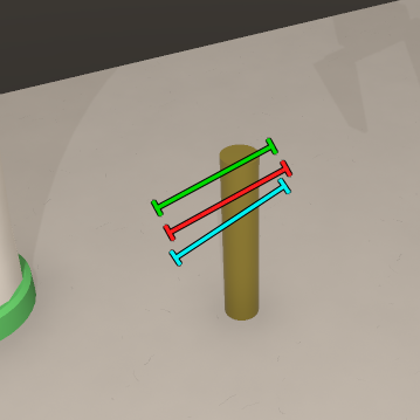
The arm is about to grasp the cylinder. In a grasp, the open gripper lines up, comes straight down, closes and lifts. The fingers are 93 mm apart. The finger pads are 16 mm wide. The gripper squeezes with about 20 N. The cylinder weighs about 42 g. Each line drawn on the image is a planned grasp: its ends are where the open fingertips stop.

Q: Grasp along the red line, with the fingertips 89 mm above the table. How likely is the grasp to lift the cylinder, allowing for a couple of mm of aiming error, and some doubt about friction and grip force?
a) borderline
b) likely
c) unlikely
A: b
